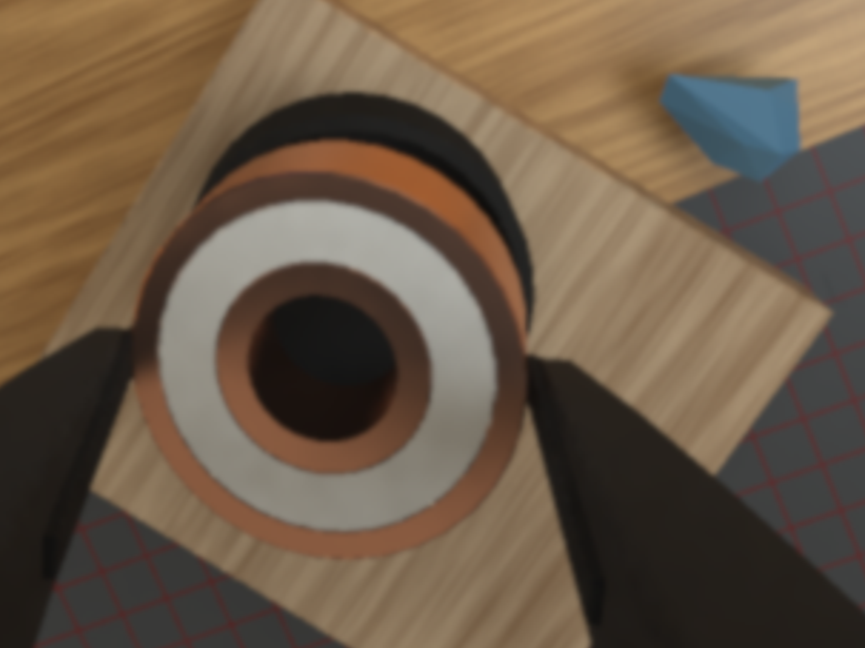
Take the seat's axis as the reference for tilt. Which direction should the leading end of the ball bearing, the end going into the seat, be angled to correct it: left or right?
left
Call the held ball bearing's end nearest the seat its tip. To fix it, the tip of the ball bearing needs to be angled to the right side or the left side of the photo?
It needs to be angled to the left side.
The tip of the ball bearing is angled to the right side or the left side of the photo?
It is angled to the right side.
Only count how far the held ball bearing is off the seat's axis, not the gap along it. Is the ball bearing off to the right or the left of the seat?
It's off to the left.
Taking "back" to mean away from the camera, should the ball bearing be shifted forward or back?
back
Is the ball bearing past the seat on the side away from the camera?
No
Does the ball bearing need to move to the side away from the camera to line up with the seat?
Yes
